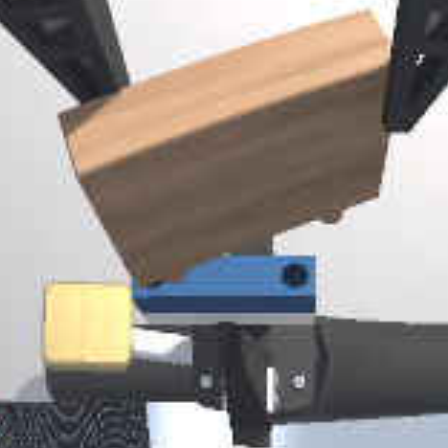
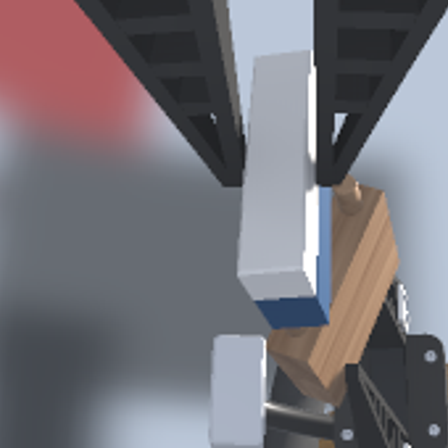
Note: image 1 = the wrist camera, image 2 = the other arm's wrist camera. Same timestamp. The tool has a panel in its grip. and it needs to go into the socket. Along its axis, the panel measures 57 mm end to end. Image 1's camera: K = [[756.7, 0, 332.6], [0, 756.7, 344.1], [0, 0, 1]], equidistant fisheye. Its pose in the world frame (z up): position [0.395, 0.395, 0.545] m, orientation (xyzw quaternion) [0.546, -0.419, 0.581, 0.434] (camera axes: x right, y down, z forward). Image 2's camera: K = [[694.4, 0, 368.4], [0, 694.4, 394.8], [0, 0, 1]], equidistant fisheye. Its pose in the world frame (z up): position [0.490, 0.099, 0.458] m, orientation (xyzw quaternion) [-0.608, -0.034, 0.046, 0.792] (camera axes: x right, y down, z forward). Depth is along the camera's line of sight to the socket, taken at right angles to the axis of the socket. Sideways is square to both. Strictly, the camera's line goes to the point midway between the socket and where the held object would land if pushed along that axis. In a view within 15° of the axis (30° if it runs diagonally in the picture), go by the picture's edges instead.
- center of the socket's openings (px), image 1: (222, 275)
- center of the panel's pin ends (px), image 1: (252, 241)
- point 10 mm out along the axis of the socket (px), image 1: (218, 260)
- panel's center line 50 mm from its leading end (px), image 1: (233, 108)
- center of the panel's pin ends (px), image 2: (315, 242)
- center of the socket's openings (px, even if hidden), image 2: (303, 218)
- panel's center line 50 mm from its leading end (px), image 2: (349, 319)
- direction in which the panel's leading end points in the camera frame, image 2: [-0.14, -0.27, -0.95]
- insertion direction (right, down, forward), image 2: [-0.11, -0.27, -0.96]
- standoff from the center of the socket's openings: 27.8 mm
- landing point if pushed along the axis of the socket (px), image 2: (290, 180)
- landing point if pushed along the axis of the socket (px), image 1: (260, 286)
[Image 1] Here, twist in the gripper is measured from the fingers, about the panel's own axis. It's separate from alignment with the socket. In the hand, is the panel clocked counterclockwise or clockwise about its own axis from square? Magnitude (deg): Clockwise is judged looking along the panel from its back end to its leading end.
counterclockwise, 23 degrees
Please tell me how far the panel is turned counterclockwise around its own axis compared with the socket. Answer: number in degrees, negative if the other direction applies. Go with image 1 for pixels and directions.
23
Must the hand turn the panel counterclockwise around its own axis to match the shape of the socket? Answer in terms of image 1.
no
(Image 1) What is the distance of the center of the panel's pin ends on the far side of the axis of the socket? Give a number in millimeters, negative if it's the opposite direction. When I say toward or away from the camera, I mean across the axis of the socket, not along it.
-5.1
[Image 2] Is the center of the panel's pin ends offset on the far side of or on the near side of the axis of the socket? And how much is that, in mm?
far side, 10.0 mm
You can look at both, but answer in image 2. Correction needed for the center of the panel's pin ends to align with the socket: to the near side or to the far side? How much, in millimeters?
near side, 10.0 mm
